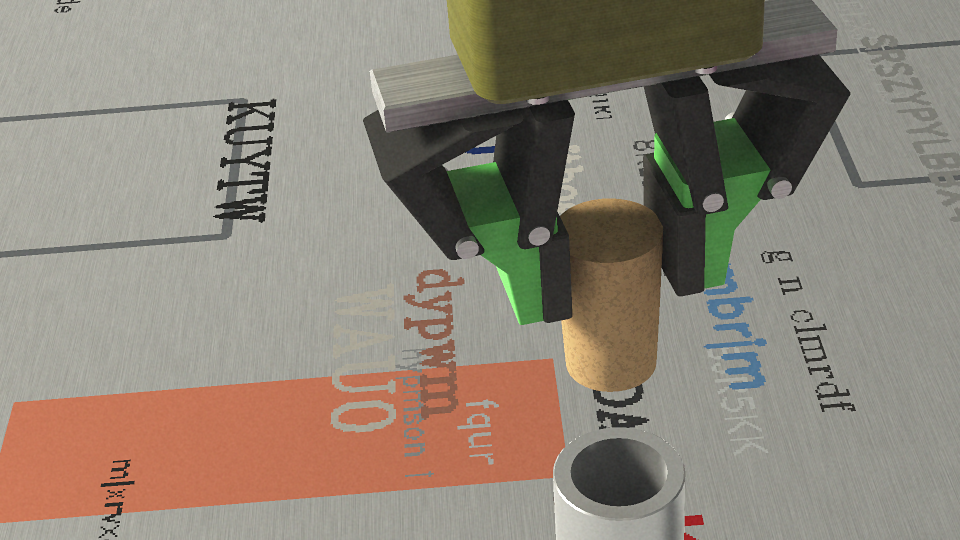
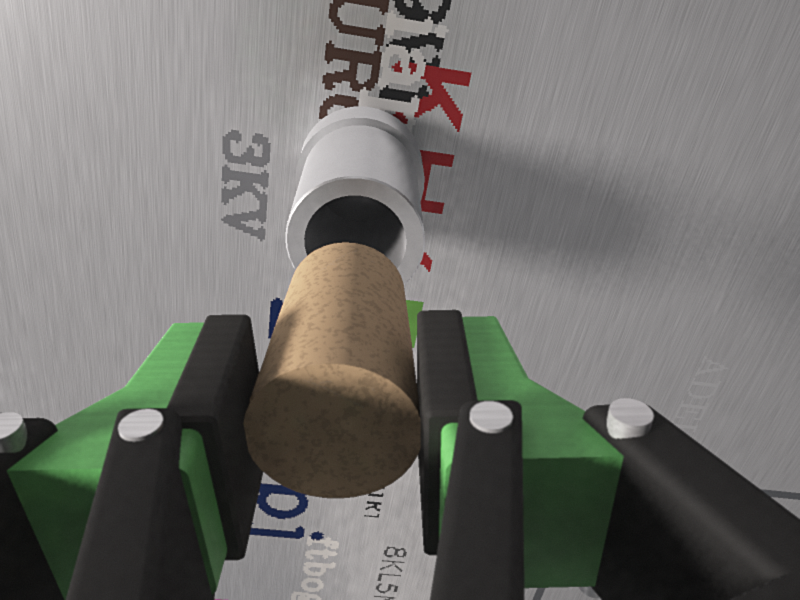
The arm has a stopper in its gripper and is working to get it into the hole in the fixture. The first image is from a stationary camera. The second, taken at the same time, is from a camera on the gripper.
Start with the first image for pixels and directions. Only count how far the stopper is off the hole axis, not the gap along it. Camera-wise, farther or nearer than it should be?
Farther
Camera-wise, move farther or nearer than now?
Nearer
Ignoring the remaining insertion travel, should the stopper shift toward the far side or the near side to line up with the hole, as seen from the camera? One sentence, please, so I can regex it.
It should shift toward the near side.
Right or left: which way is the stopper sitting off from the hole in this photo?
left
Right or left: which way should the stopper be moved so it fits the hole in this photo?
right
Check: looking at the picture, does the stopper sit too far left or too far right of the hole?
Too far left
